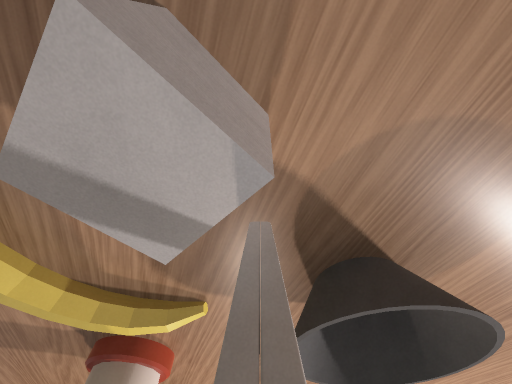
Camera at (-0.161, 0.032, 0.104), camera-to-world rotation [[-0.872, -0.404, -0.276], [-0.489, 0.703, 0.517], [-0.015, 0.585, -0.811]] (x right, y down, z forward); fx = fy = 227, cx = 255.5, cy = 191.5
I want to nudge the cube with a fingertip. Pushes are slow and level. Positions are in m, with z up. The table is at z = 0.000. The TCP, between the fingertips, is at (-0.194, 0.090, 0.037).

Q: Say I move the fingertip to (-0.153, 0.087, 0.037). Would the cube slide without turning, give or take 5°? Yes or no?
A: No

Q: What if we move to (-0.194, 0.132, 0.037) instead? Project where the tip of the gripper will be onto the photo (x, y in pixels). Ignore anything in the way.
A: (218, 279)

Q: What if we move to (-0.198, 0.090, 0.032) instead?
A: (267, 223)

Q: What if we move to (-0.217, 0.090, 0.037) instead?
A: (304, 247)

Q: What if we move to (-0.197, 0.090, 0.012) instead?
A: (263, 194)

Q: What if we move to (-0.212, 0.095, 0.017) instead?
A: (284, 218)

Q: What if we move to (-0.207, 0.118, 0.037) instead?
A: (252, 273)
